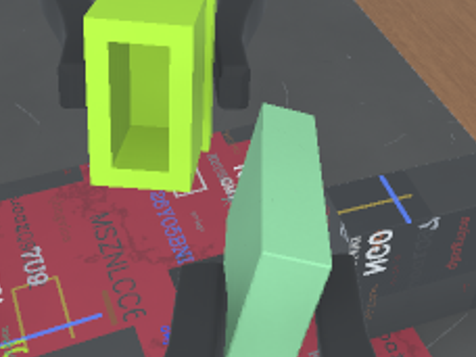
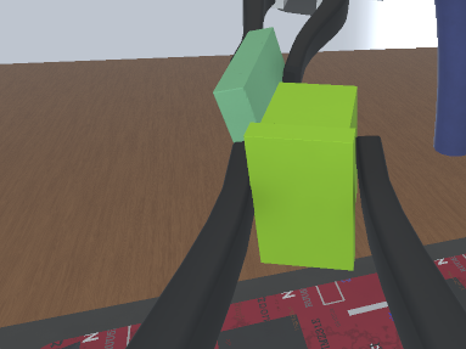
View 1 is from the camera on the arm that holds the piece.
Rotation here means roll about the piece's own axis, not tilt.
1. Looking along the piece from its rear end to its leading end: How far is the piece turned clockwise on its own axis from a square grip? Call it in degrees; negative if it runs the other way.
19

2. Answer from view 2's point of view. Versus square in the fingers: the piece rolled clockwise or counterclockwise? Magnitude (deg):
Counterclockwise, 19°
